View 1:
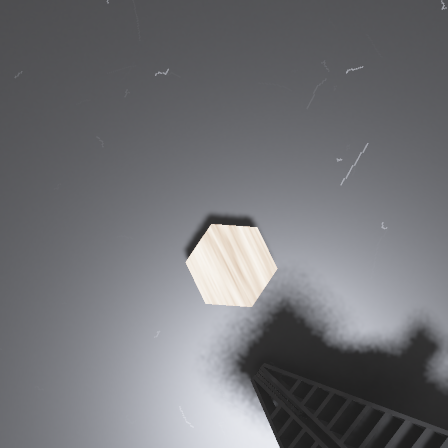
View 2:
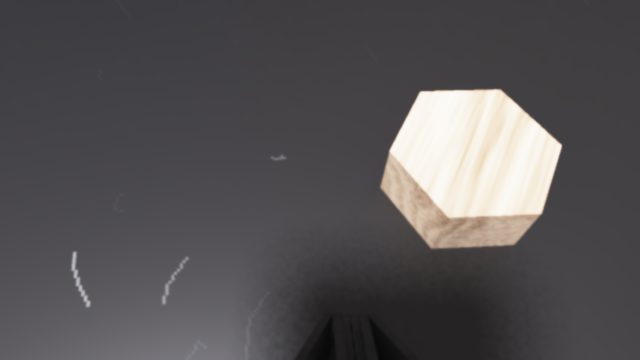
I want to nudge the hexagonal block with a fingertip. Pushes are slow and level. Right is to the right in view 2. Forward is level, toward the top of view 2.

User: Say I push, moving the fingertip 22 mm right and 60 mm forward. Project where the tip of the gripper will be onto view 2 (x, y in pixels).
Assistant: [419, 121]

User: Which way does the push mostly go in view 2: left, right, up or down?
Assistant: up

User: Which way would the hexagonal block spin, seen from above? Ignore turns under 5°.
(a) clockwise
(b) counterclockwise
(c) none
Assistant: a

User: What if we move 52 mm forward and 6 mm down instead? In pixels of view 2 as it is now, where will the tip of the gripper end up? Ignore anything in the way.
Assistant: [341, 155]

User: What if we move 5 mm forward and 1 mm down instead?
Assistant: [347, 312]
